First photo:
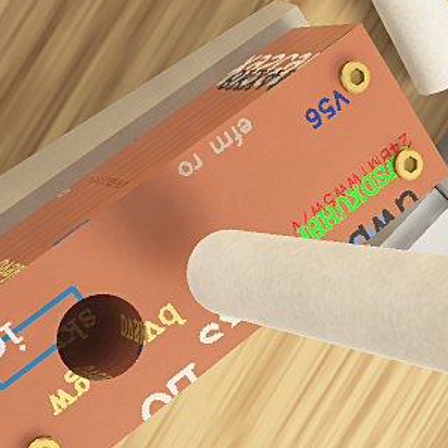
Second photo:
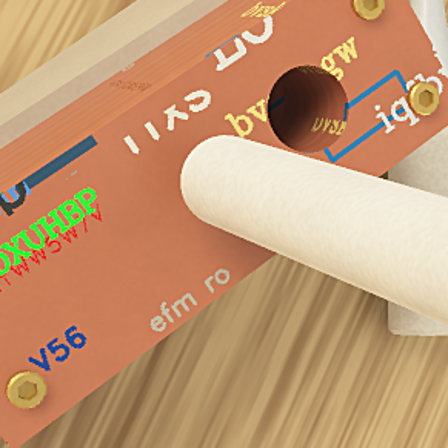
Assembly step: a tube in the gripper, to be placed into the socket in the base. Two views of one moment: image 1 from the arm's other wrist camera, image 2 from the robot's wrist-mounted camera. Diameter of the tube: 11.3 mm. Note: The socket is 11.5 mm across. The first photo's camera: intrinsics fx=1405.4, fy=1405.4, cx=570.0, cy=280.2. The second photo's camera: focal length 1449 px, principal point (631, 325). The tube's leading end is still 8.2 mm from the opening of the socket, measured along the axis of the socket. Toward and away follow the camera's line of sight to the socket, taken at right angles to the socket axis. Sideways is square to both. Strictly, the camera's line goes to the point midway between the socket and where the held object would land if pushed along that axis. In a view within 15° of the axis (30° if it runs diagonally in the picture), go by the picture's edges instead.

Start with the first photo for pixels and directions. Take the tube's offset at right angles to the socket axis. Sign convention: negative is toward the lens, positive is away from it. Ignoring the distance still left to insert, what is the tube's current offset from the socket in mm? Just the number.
9.5
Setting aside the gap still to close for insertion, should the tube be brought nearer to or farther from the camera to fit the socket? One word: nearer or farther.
nearer
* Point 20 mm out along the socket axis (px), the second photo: (376, 117)
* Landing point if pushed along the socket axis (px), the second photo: (202, 175)
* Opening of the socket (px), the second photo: (308, 109)
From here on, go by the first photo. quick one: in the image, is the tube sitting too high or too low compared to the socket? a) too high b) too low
a
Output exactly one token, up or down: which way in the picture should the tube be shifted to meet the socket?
down
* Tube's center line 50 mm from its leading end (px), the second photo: (422, 251)
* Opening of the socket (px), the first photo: (101, 337)
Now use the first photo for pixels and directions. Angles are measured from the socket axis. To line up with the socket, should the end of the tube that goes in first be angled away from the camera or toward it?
toward
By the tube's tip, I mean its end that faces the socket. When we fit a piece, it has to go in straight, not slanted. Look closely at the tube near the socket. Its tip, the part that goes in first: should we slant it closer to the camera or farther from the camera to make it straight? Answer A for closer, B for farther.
A
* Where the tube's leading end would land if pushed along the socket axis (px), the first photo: (206, 265)
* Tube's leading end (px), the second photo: (225, 181)
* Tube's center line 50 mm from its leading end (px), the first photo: (405, 305)
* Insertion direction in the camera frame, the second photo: [-0.59, -0.17, 0.79]
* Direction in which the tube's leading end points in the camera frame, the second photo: [-0.60, -0.21, 0.77]
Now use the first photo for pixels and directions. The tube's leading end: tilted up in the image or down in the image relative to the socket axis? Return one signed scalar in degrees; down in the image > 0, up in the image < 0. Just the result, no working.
2
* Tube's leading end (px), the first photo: (228, 272)
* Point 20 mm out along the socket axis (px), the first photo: (152, 362)
